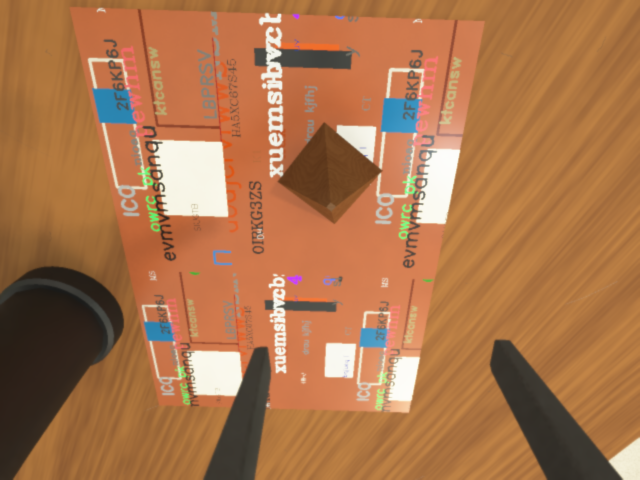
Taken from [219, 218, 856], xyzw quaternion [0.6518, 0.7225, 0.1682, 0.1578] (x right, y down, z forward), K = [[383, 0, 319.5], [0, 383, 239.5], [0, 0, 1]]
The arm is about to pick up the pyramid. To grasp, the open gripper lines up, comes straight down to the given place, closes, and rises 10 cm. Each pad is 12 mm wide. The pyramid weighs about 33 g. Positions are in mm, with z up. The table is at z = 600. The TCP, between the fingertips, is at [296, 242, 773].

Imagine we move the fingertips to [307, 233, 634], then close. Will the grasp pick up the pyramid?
No.
